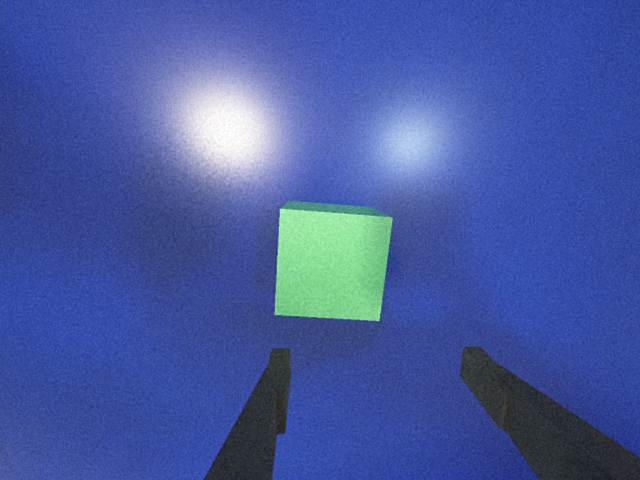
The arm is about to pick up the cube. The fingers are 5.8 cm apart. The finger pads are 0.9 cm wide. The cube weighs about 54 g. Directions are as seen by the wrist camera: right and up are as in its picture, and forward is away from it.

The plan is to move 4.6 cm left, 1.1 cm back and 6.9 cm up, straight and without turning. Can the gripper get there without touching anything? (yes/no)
yes

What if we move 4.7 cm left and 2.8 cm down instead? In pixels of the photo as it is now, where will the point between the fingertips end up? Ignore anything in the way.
[237, 446]

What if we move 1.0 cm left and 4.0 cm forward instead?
[339, 327]

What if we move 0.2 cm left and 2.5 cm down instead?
[370, 436]

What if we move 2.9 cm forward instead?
[363, 335]

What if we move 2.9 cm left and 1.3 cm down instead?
[291, 399]
